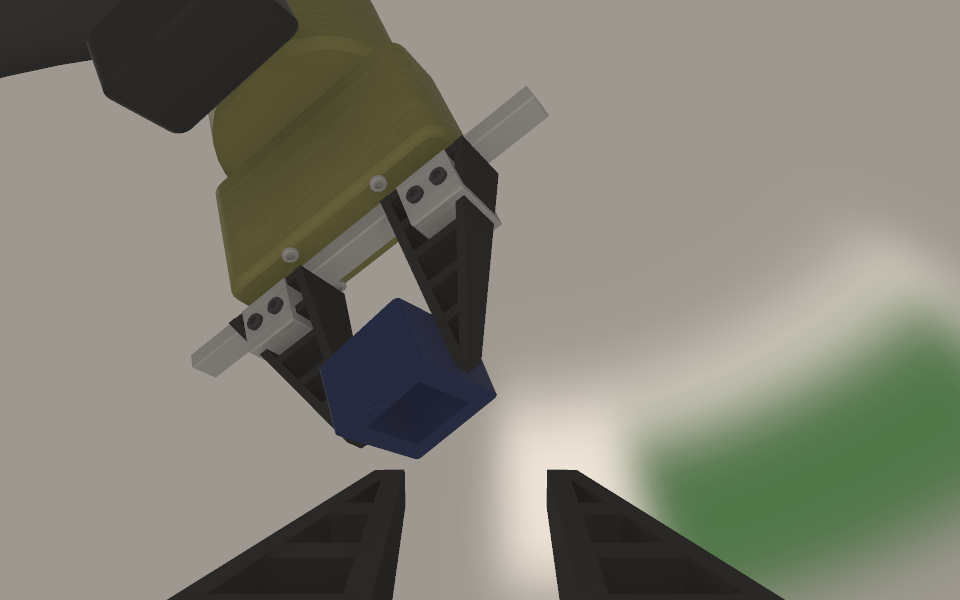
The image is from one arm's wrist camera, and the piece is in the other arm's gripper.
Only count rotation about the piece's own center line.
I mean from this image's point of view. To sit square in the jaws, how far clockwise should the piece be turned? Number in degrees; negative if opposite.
6.9
